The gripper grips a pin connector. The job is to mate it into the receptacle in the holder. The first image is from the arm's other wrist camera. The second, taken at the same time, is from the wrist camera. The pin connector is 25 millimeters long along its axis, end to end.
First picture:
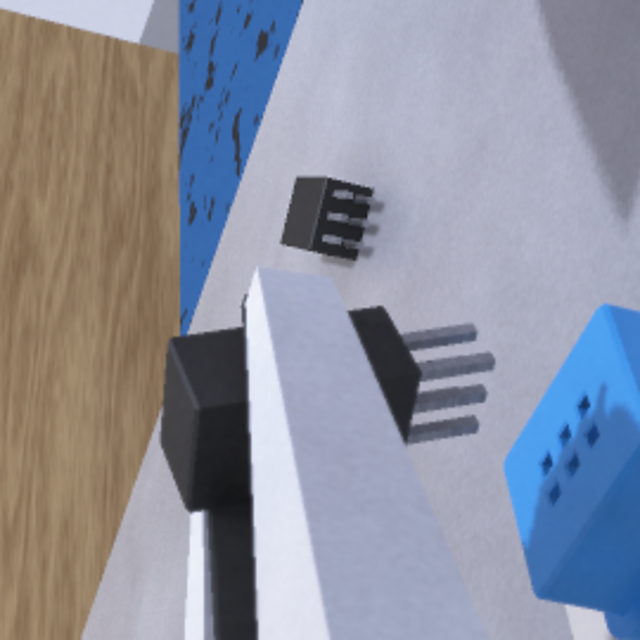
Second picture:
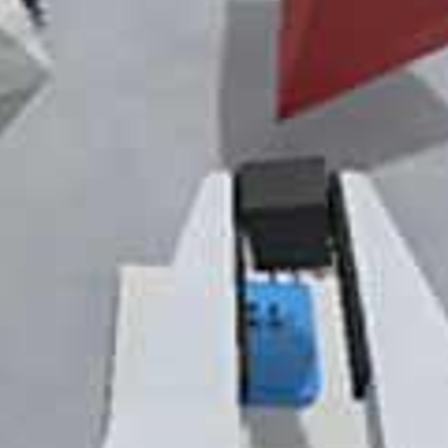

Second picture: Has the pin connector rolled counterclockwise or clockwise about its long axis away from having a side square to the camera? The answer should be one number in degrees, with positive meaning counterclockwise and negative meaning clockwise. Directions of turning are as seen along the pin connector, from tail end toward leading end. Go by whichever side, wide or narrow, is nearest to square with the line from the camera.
-4.0
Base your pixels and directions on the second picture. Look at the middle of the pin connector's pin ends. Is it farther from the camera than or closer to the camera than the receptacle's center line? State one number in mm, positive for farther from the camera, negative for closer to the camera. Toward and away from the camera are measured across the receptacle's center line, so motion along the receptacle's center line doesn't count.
1.2
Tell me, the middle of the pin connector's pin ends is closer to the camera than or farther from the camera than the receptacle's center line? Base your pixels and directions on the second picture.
farther
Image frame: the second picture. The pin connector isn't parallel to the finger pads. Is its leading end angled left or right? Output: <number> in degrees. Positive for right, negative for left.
8.6
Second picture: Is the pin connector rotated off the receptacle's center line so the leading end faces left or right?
right
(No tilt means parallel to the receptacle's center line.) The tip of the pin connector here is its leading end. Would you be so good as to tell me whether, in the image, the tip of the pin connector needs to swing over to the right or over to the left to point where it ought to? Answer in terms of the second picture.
It needs to swing 10.5° over to the left.
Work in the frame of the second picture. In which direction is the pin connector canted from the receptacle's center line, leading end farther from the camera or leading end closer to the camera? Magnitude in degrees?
18.1° farther
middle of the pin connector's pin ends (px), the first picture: x=475, y=378
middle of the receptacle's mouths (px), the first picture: x=567, y=450
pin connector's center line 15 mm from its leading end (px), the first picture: x=299, y=406
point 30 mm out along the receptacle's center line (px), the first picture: x=227, y=375
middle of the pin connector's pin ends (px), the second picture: x=295, y=270
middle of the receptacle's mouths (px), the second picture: x=253, y=314
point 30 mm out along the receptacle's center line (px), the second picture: x=281, y=175
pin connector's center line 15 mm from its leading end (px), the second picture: x=288, y=221
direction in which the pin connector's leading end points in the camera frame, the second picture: [0.15, 0.56, 0.82]
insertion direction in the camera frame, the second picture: [-0.10, 0.76, 0.65]
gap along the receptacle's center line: 10.7 mm
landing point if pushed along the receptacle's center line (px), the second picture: x=284, y=315
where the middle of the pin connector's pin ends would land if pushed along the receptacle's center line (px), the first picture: x=595, y=405
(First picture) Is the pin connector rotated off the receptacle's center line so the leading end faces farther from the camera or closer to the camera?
farther
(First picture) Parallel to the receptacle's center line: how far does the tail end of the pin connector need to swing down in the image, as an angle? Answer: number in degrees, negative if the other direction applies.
-20.6
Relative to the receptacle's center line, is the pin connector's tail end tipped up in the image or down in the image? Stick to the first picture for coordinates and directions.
down
